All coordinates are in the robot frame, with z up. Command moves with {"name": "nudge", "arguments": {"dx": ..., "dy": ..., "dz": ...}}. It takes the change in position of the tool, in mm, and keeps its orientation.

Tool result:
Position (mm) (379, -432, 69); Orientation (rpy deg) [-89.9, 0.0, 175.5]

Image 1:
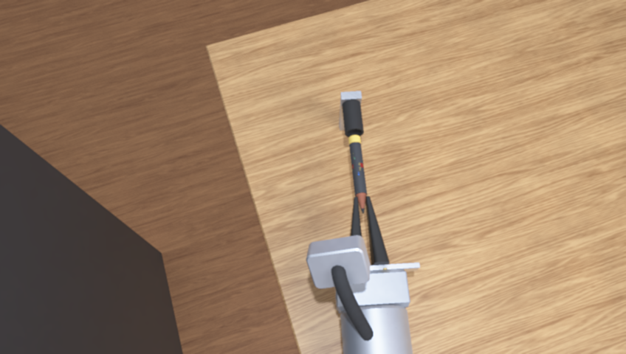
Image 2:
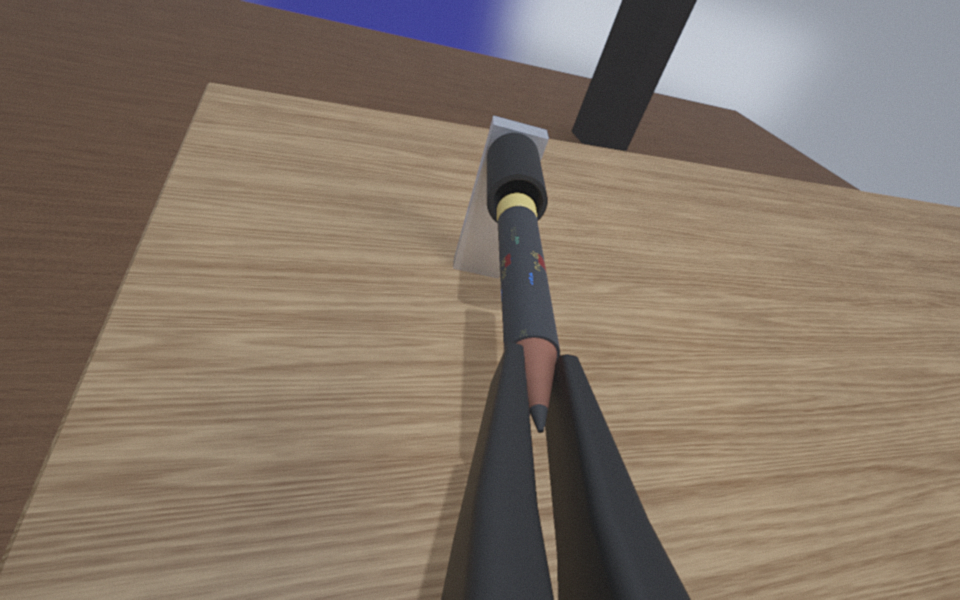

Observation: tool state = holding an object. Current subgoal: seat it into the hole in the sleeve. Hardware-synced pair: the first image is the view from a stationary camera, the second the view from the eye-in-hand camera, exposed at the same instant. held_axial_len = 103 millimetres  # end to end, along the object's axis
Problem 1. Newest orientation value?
[-89.9, 0.0, 175.5]
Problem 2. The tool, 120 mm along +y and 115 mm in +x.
{"name": "nudge", "arguments": {"dx": 115, "dy": 120, "dz": 0}}
